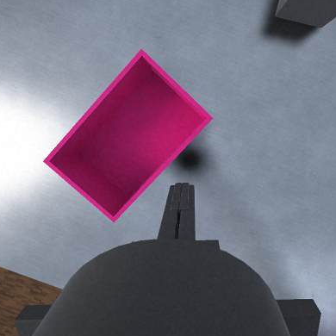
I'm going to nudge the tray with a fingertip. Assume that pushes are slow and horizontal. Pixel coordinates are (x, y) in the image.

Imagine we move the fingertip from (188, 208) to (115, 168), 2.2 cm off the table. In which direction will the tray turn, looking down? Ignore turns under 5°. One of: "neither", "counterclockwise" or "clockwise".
clockwise
